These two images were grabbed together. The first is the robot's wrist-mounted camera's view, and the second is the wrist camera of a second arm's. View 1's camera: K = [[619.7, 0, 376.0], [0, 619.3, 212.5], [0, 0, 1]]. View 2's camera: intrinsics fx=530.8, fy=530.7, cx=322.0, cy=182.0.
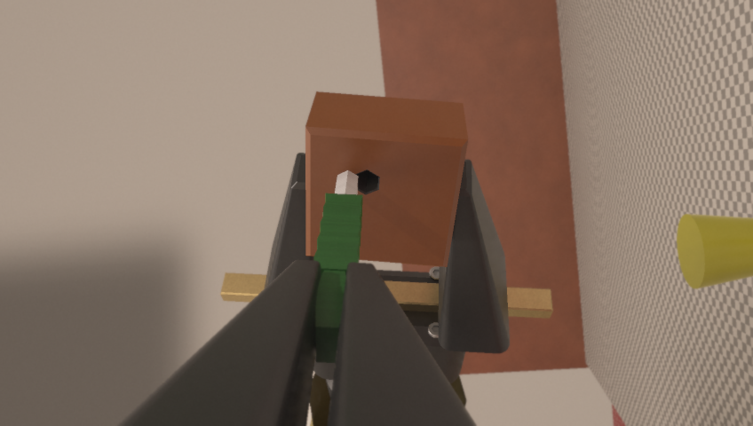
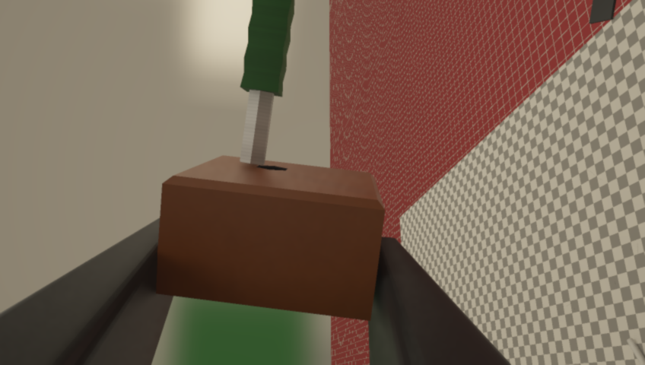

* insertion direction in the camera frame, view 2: [-0.11, 0.98, 0.15]
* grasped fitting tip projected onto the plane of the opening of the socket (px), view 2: [252, 165]
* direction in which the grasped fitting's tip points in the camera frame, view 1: [0.02, -0.50, 0.87]

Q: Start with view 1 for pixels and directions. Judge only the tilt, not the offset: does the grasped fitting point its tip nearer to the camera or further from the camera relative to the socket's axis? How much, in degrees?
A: further, 6 degrees

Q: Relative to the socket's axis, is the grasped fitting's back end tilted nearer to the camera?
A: yes
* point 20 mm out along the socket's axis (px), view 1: [359, 237]
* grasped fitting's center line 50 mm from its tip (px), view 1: [328, 333]
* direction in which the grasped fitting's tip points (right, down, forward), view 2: [-0.14, 0.99, 0.06]
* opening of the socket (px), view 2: [272, 167]
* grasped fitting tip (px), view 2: [252, 163]
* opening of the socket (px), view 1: [366, 182]

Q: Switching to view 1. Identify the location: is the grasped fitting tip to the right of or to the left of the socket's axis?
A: left

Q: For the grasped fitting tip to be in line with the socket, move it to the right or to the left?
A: right
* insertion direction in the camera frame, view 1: [0.05, -0.57, 0.82]
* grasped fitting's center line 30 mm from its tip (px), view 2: [273, 8]

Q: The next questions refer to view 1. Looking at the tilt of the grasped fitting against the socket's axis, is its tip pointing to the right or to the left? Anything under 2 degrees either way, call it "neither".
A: neither

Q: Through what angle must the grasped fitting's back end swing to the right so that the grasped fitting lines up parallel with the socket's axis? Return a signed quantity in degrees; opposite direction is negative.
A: -1
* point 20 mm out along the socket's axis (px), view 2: [282, 63]
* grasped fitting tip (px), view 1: [347, 180]
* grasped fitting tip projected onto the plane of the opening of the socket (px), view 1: [347, 179]

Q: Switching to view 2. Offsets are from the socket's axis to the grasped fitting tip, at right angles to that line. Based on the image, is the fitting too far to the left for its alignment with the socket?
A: Yes
